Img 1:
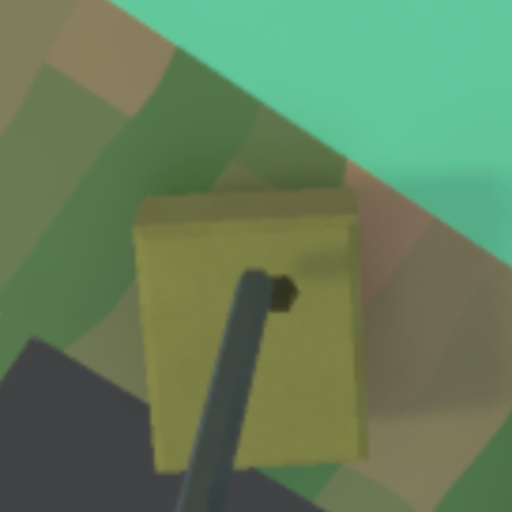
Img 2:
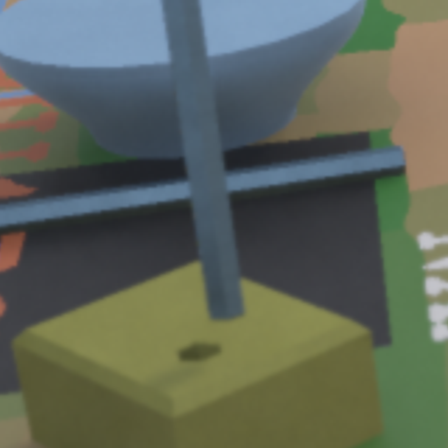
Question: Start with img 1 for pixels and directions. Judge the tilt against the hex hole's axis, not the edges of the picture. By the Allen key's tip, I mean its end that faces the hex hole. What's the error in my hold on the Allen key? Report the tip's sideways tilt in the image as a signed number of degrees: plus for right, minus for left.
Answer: 3.5°
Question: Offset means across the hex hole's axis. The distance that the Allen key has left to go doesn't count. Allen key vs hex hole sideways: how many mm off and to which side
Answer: 2.3 mm, left
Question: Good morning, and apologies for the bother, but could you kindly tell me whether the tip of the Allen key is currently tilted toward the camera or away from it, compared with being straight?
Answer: Toward
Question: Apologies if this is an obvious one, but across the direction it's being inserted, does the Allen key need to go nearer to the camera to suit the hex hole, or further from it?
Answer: further
